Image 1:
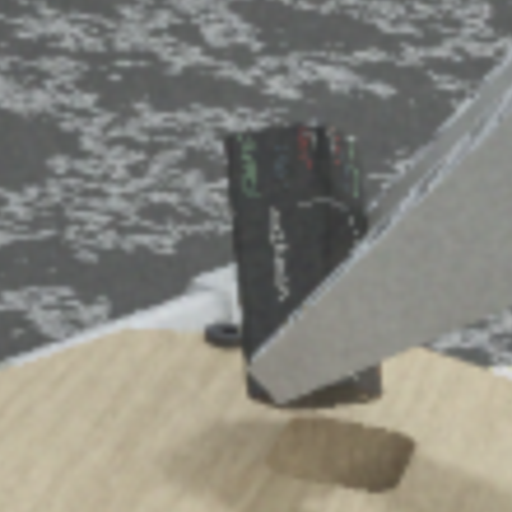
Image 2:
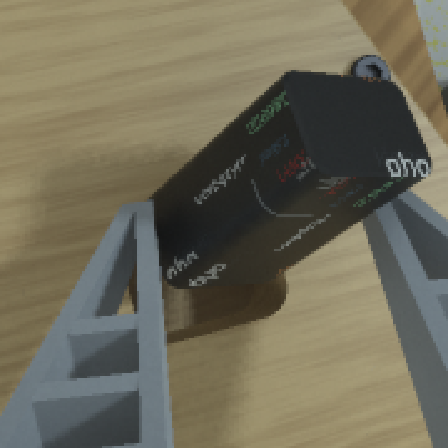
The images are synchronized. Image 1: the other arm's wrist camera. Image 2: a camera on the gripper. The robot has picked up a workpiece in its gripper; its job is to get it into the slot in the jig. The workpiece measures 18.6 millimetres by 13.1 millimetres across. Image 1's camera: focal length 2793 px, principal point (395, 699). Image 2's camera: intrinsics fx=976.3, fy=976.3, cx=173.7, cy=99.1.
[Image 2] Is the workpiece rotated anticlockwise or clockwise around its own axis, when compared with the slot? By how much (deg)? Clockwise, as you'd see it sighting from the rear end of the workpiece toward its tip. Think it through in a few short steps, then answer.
Across its tip, its midline runs from (197, 199) to (222, 284)
Matched to the slot, that would run from (193, 199) to (226, 283)
So it's rolled about 7° clockwise
=> Clockwise, 7°

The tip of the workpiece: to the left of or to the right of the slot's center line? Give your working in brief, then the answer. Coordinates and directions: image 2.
Tip at (209, 240), slot at (205, 271)
Gap along the axis ≈ 6.0 mm
Pushed straight in, it lands at (199, 242)
Its miss has a component of 6.0 px to the left
Scale that way ≈ 7.06 px/mm
Offset = 6.0 / 7.06 = 0.8 mm
=> Left

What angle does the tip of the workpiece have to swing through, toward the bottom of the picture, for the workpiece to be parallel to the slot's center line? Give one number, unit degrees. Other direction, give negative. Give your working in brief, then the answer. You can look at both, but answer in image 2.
Tip at (209, 240)
30 mm back along its center line: (353, 128)
If it were straight, that would be at (280, 228)
The difference has a component of 106.1 px toward the top of the picture
At about 9.35 px/mm, that's 106.1 / 9.35 = 11.3 mm
Its rear end leans asin(11.3 / 30) = 22° that way, so its tip points toward the bottom of the picture
=> -22

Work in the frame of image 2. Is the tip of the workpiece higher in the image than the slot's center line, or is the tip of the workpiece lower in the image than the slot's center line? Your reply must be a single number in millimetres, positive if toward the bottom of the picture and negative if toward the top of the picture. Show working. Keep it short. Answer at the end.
Tip at (209, 240), slot at (205, 271)
Gap along the axis ≈ 6.0 mm
Pushed straight in, it lands at (199, 242)
Its miss has a component of 29.0 px toward the top of the picture
Scale that way ≈ 7.35 px/mm
Offset = 29.0 / 7.35 = 3.9 mm
=> -3.9

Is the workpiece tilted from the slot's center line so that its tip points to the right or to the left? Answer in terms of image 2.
Left

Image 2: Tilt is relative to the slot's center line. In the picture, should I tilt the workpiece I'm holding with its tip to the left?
No
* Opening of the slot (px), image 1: (342, 452)
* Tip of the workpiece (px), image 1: (316, 400)
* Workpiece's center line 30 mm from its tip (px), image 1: (294, 152)
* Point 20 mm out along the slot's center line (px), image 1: (364, 295)
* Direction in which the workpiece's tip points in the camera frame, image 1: [0.09, 1.00, -0.02]
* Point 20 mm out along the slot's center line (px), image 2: (245, 269)
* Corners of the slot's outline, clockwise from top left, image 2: (115, 232), (264, 195), (294, 309), (143, 351)
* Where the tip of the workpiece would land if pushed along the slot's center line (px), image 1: (310, 446)

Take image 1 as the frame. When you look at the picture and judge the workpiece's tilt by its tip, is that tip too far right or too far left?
The tip is too far right.

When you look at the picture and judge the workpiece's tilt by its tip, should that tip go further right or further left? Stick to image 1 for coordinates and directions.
The tip should go further left.

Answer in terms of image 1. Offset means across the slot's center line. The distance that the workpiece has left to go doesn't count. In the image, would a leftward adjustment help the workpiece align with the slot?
No

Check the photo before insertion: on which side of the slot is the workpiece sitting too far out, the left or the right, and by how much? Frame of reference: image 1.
The left, 4.0 mm
